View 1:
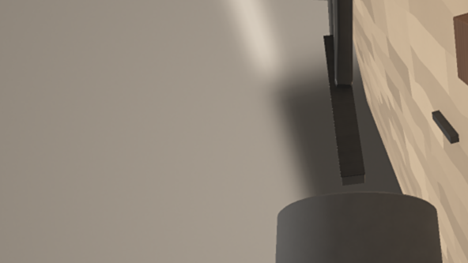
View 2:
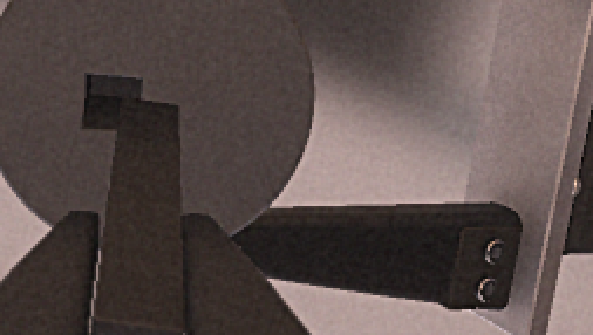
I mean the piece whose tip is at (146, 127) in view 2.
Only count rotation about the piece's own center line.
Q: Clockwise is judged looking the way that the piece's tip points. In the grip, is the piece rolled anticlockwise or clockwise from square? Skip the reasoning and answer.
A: Clockwise
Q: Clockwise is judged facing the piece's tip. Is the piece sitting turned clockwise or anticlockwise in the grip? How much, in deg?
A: 7° anticlockwise
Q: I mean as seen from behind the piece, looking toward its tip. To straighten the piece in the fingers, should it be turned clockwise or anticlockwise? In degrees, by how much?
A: 7° anticlockwise
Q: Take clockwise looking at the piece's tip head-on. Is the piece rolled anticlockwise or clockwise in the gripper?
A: Anticlockwise
